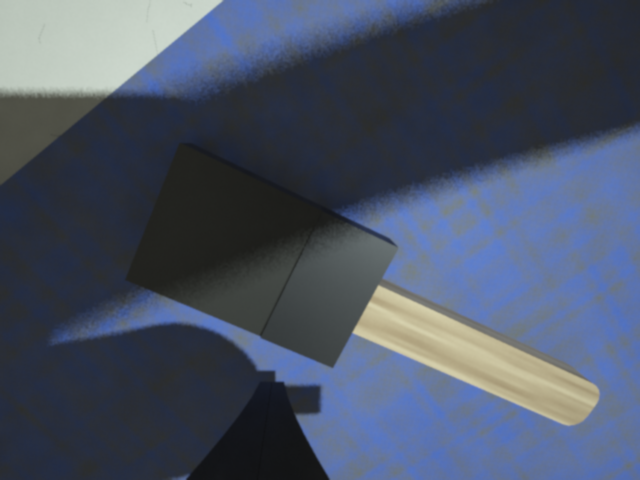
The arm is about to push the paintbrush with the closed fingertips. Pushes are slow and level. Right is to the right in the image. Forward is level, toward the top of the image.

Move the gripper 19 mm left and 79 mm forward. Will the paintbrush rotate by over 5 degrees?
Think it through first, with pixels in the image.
The push goes from (272, 392) to (201, 161).
In the image, it goes mostly up.
The center of mass is at (349, 296).
The push's line passes left of the center of mass.
Pushing up, left of the center of mass, turns it clockwise.
Answer: Yes
